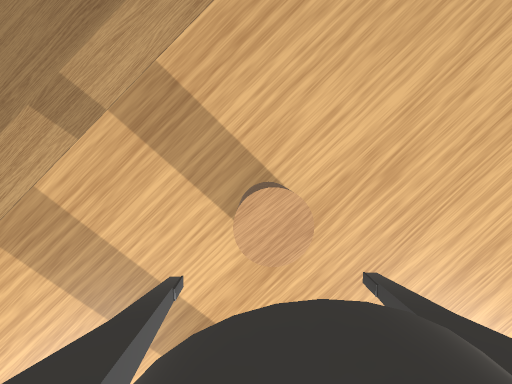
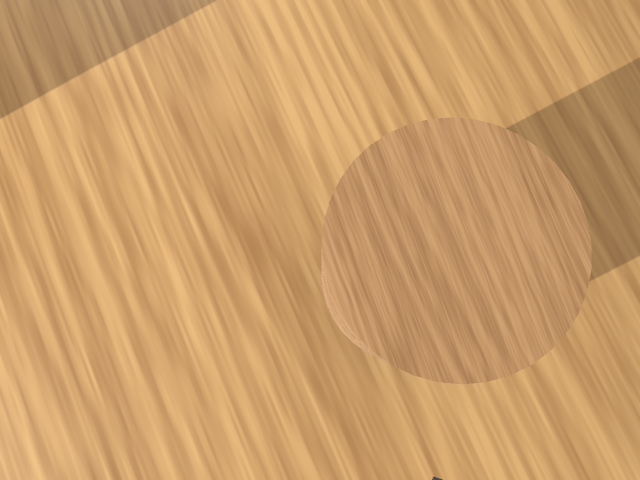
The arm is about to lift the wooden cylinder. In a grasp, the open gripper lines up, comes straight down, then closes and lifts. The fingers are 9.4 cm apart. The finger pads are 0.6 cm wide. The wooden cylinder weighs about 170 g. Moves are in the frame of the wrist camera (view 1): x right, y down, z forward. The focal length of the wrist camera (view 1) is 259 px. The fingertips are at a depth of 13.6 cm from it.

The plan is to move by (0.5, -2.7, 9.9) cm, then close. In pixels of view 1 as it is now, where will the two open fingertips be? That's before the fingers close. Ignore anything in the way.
(219, 213) and (323, 211)

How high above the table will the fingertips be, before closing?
6.0 cm

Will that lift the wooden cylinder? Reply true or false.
true
